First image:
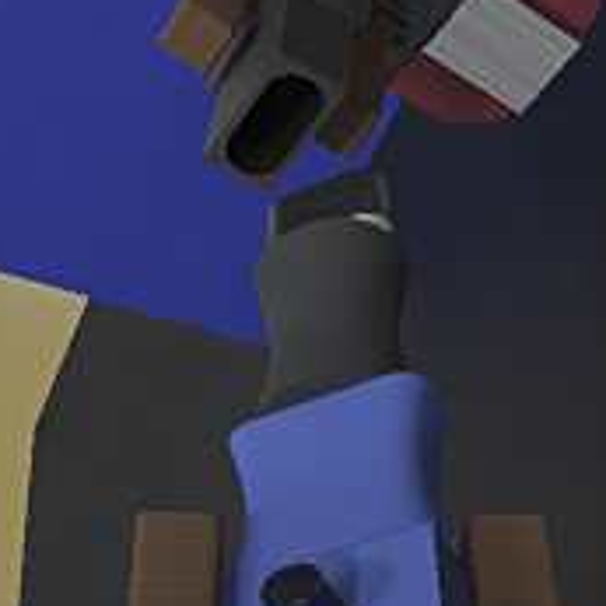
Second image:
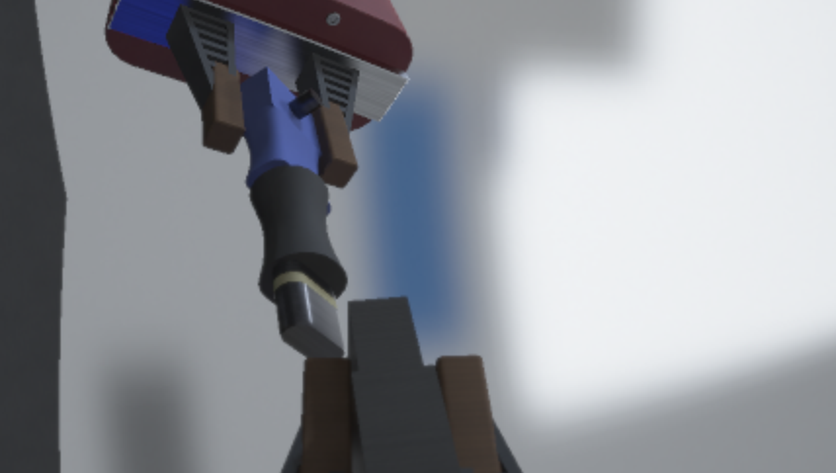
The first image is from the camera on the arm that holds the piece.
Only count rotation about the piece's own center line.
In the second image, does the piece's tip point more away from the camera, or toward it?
toward

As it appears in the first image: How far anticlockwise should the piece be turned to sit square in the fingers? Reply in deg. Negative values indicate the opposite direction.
-27

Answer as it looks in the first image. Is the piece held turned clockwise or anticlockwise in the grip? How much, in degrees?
27° anticlockwise

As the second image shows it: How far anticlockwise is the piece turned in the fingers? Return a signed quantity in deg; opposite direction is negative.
-27

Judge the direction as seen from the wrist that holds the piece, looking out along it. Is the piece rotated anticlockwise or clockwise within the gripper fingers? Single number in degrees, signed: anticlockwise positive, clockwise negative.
27
